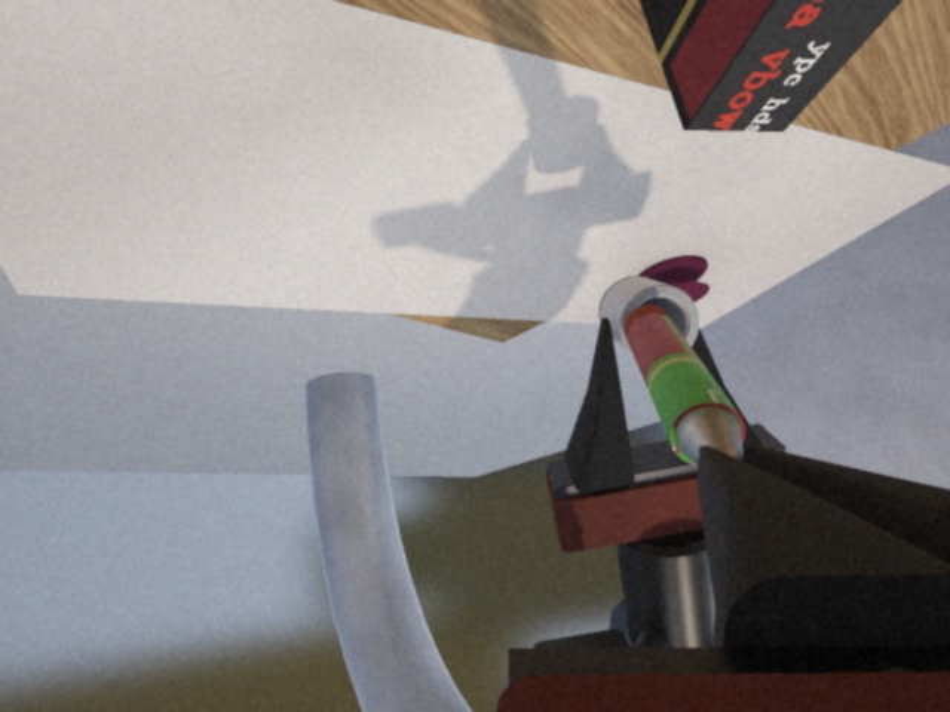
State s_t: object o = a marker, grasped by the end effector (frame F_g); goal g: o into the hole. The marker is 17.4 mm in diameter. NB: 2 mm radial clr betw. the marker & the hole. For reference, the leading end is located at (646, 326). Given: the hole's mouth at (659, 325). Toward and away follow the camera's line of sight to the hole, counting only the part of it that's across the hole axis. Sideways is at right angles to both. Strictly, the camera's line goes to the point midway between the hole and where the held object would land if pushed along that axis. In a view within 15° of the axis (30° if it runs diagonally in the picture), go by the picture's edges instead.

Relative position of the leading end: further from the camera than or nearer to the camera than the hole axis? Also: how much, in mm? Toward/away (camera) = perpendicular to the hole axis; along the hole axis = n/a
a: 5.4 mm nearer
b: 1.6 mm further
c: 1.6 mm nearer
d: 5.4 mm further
a

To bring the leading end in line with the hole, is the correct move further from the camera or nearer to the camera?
Further

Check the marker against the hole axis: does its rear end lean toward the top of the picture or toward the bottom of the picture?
Down

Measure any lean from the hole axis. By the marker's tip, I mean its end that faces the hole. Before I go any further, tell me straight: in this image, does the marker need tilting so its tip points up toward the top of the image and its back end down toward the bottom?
No

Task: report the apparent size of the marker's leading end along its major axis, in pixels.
42

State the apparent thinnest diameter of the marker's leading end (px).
38

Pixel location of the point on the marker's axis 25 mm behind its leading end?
(659, 349)

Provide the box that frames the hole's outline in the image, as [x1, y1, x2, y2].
[631, 297, 687, 351]

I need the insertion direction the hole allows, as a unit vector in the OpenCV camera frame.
[0.00, -0.22, 0.97]

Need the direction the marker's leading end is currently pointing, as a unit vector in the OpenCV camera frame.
[0.11, -0.36, 0.93]

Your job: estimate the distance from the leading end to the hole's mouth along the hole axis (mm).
3.8

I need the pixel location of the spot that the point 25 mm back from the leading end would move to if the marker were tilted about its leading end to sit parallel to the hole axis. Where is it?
(668, 339)

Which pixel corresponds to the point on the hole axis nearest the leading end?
(662, 326)

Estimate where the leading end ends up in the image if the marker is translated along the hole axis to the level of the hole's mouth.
(643, 324)
